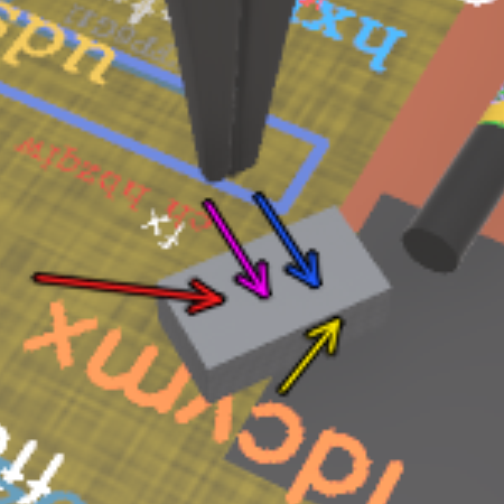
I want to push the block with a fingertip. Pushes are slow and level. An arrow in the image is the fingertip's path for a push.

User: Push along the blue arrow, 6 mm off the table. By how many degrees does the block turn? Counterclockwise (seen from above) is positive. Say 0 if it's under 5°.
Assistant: -23
